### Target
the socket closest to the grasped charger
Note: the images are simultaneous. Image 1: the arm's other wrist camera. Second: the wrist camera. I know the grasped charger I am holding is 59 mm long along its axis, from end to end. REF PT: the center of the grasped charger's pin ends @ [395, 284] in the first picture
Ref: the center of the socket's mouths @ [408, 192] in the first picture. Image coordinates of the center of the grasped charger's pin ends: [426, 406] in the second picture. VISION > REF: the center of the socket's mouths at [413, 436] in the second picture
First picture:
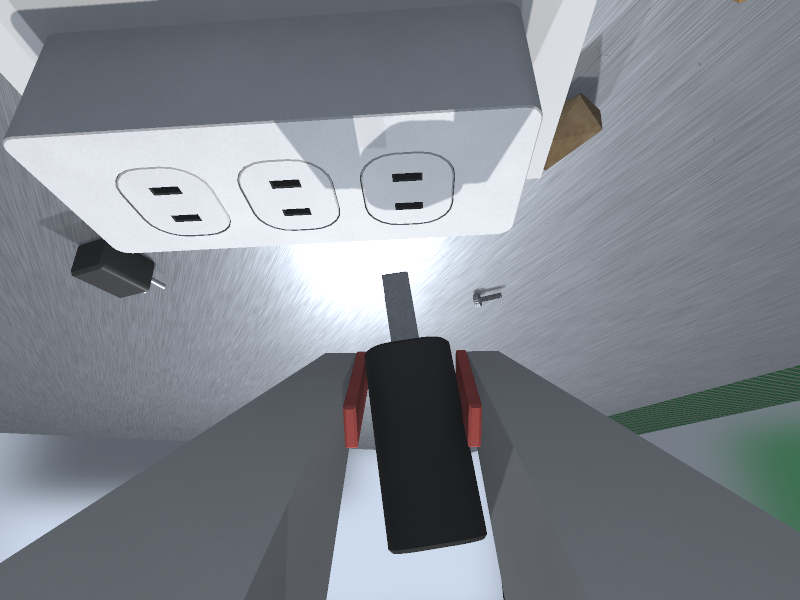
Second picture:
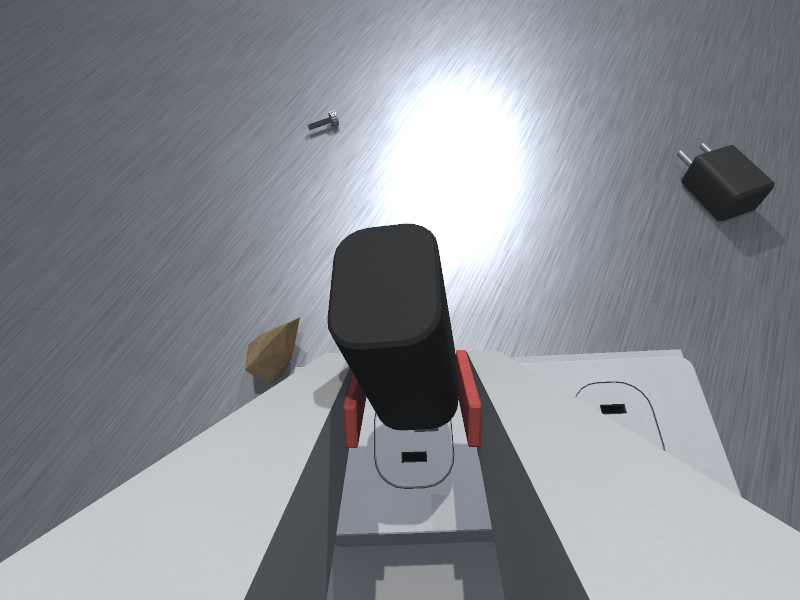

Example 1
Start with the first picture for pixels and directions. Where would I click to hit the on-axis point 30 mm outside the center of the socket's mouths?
[412, 288]

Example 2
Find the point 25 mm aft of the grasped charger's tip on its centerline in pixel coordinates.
[410, 380]

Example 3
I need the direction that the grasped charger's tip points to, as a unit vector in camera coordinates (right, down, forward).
[-0.15, -0.91, 0.39]

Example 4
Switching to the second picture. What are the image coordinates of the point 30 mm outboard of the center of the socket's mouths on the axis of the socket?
[410, 406]

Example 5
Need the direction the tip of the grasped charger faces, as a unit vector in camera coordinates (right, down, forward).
[0.17, 0.55, 0.82]

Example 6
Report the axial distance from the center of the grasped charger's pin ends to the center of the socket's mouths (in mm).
29 mm

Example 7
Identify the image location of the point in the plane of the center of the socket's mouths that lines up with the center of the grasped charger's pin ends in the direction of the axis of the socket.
[426, 436]

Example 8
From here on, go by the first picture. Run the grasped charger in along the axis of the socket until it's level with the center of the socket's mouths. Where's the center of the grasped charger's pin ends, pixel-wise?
[392, 193]

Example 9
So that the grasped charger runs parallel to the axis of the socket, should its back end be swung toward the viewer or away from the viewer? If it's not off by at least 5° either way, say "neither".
neither

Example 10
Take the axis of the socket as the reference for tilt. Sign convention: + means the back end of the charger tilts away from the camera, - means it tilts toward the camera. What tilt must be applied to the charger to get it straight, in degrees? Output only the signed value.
-3

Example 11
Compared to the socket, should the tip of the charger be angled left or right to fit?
Right.

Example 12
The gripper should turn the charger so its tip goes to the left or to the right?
So the tip goes to the right.

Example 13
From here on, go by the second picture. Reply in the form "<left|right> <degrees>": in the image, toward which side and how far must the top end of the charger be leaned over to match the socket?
right 7

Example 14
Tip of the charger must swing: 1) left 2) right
1
